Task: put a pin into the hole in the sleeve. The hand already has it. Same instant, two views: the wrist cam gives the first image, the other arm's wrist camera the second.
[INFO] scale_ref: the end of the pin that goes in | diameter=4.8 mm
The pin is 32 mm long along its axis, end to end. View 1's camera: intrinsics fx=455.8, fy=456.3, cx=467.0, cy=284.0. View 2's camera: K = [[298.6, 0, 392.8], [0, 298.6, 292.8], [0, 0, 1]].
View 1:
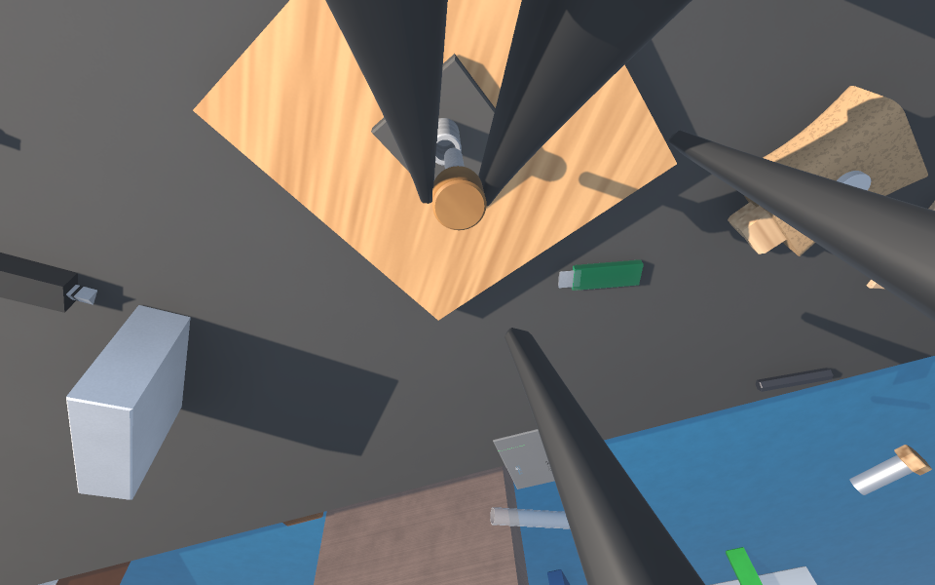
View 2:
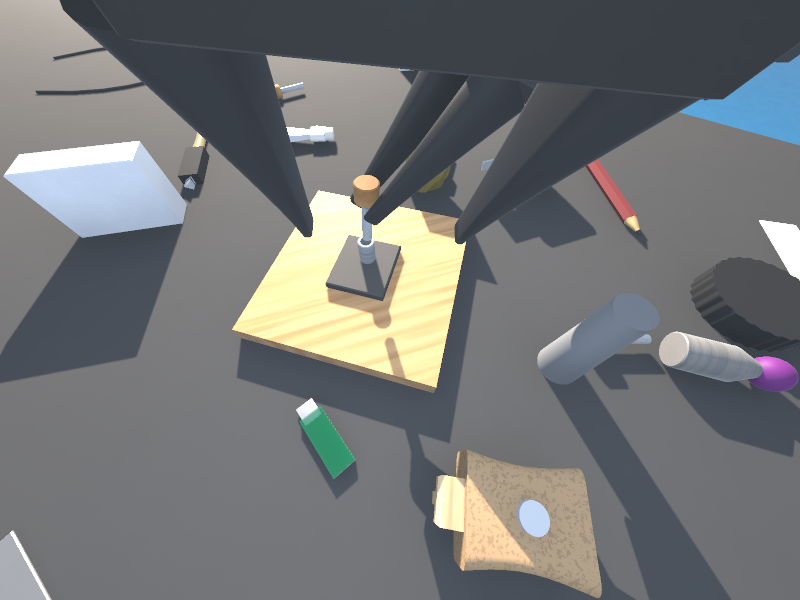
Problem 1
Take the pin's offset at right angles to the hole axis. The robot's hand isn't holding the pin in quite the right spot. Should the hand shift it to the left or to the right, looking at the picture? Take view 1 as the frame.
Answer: It should shift it to the left.
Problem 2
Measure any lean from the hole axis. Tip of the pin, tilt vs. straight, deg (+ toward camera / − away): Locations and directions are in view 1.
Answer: -4°
